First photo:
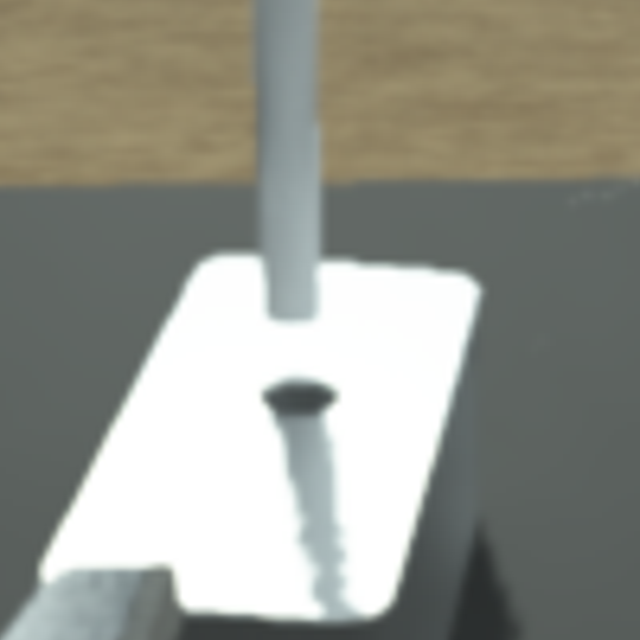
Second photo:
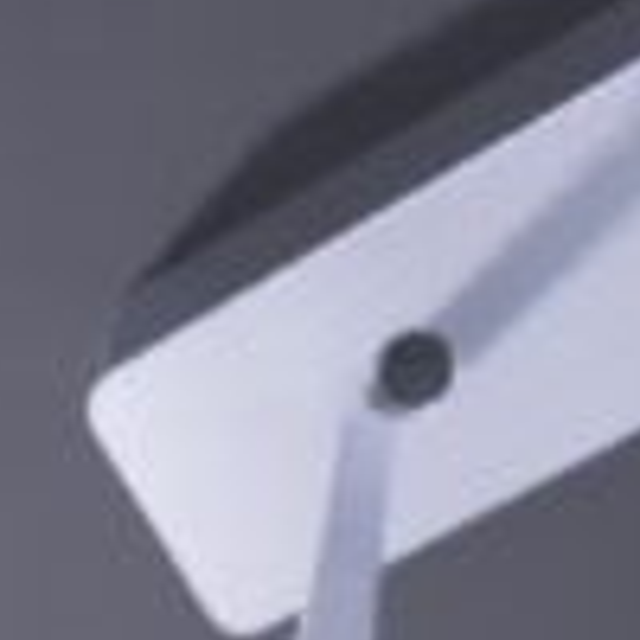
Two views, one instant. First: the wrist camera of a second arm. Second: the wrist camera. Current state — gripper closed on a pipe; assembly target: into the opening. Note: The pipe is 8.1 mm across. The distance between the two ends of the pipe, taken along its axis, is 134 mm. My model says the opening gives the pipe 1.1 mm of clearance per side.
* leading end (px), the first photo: (292, 317)
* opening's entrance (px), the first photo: (299, 395)
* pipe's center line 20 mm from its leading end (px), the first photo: (288, 175)
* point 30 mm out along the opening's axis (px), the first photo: (291, 189)
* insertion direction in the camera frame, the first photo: [-0.09, 0.83, 0.56]
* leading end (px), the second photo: (365, 439)
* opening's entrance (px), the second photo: (416, 372)
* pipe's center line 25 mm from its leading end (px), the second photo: (353, 518)
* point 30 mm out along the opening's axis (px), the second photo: (430, 446)
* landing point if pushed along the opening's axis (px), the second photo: (363, 422)
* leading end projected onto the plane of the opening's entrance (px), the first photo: (294, 362)

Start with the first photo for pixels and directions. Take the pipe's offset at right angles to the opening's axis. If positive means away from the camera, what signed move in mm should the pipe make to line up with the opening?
-10 mm

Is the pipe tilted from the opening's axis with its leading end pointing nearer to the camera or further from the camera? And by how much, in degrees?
6° nearer

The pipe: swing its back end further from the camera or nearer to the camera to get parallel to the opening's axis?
nearer

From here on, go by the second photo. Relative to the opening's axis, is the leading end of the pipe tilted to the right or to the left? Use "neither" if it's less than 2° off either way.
right
